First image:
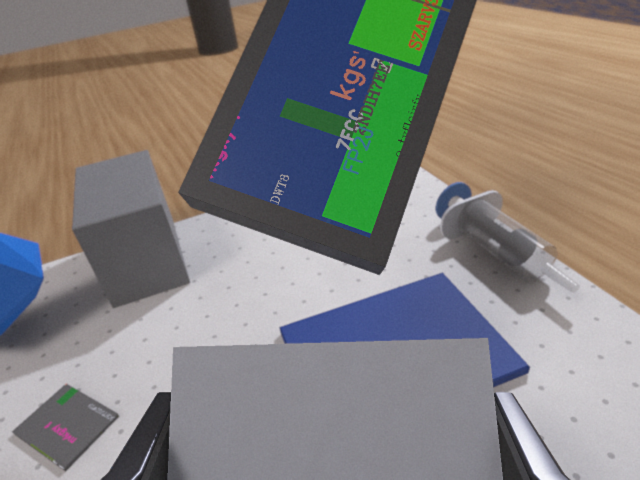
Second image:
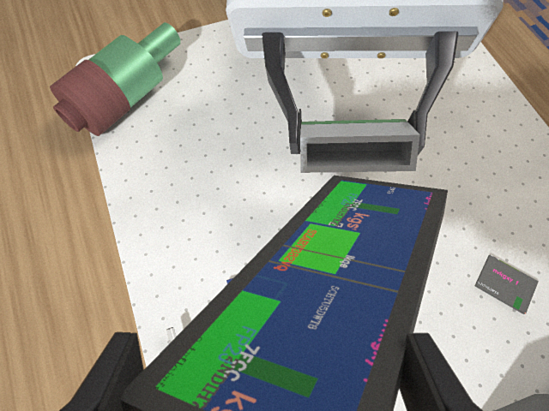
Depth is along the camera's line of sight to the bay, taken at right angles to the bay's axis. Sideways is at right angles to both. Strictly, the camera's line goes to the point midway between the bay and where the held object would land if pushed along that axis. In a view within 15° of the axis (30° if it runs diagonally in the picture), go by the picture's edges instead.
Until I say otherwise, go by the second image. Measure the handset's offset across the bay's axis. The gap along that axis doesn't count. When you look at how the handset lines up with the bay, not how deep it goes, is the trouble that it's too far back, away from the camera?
Yes

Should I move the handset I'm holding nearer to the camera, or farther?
I should move it nearer.

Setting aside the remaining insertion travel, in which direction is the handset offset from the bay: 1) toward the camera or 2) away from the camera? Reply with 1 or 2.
2

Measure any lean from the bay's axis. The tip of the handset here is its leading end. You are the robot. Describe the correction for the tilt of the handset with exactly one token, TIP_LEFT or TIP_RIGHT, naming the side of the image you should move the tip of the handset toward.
TIP_LEFT

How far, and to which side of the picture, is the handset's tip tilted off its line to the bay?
20° to the right

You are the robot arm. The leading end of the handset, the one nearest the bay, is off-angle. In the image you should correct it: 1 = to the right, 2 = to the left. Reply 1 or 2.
2

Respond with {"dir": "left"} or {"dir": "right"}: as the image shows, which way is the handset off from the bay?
{"dir": "right"}

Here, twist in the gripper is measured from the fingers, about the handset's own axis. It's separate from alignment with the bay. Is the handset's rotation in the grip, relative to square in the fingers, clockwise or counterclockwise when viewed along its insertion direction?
Counterclockwise
